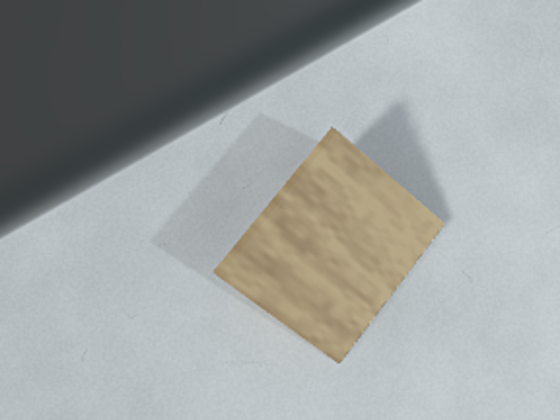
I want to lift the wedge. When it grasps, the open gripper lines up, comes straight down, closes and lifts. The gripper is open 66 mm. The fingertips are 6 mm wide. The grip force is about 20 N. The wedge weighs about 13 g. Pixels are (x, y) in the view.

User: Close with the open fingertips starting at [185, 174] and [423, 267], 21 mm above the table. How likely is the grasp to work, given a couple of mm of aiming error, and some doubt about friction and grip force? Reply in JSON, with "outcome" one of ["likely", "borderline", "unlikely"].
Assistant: {"outcome": "unlikely"}
